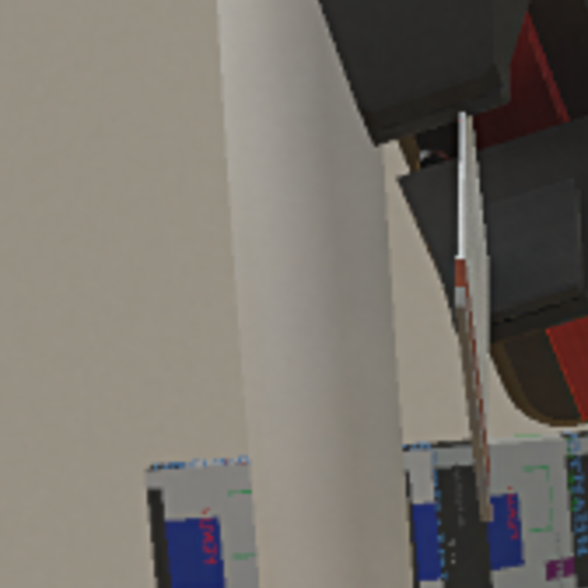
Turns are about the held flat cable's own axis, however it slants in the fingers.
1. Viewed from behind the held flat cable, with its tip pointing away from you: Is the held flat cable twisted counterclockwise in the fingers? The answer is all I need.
yes
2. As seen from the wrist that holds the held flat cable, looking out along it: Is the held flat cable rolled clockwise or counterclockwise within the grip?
counterclockwise
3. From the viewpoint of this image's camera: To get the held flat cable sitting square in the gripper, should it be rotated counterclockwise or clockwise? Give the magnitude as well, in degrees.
15 deg counterclockwise
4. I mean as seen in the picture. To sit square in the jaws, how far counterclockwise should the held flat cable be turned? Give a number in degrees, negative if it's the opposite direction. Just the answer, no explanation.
15
